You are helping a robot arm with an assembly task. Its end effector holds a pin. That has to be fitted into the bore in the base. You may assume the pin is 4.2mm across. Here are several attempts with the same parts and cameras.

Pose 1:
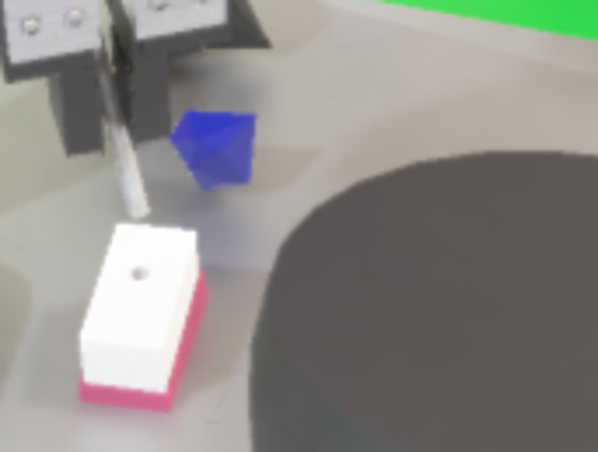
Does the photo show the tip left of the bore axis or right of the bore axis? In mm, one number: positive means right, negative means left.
1

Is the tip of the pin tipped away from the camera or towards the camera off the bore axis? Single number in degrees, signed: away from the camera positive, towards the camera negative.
-15

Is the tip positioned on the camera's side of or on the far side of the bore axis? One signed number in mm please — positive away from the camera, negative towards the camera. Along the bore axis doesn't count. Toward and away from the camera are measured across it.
-3
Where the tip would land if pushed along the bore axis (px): [144, 282]
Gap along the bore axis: 20 mm

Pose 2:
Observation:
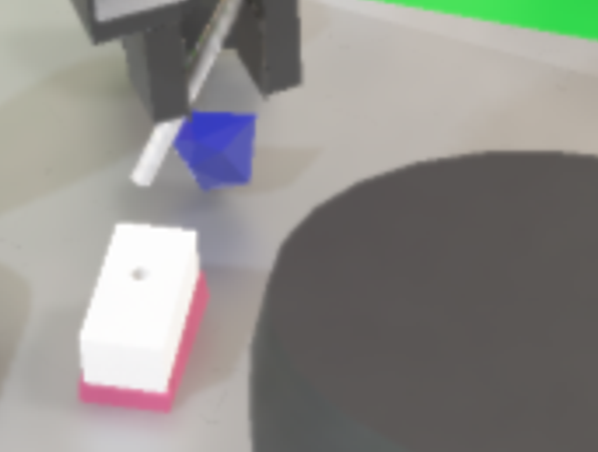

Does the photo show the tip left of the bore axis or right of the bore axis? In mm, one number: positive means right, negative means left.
1

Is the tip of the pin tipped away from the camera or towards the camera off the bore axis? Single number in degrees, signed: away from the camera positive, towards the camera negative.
-14

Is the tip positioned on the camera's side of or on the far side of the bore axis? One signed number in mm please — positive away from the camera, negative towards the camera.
-5
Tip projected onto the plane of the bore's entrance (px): [148, 289]
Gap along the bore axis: 31 mm
